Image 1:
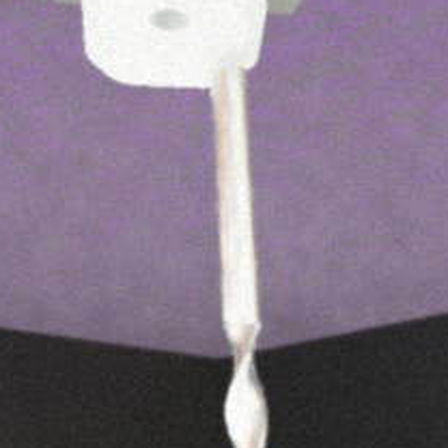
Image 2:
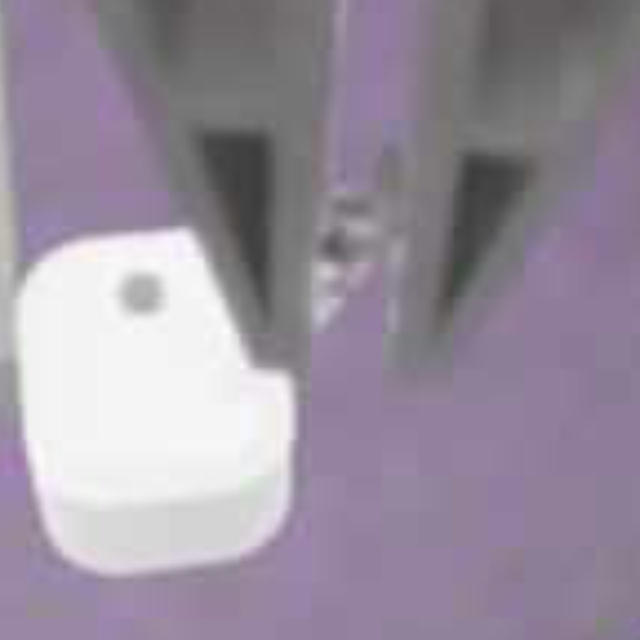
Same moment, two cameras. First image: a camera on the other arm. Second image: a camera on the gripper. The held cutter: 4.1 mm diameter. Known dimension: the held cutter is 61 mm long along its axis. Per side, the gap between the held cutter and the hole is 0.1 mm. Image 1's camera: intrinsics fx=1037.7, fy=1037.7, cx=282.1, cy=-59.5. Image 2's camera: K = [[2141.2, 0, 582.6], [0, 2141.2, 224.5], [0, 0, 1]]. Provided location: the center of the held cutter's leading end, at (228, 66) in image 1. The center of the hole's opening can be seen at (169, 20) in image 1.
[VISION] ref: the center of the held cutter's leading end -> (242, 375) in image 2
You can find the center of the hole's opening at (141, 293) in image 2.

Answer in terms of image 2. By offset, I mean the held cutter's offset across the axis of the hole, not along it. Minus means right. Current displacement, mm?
-7.2 mm
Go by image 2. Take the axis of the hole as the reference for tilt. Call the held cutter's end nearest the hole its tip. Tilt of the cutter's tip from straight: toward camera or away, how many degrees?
Away, 17°
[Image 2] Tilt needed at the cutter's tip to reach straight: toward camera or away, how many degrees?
Toward, 17°
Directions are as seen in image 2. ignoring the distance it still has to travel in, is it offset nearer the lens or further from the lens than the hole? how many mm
nearer the lens, 7.8 mm
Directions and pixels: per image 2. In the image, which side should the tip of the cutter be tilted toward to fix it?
Right
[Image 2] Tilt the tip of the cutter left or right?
Right
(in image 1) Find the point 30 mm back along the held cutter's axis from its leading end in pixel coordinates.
(243, 351)
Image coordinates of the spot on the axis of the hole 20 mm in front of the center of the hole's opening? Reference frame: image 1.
(159, 198)
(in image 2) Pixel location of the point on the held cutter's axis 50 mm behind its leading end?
(352, 231)
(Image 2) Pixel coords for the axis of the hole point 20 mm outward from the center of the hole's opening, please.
(129, 161)
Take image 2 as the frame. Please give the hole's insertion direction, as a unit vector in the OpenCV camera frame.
[-0.13, 0.49, 0.86]
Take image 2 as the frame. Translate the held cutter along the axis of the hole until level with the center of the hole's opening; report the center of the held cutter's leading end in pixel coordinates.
(242, 378)
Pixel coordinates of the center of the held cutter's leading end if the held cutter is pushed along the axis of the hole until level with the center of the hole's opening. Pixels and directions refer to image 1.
(228, 61)
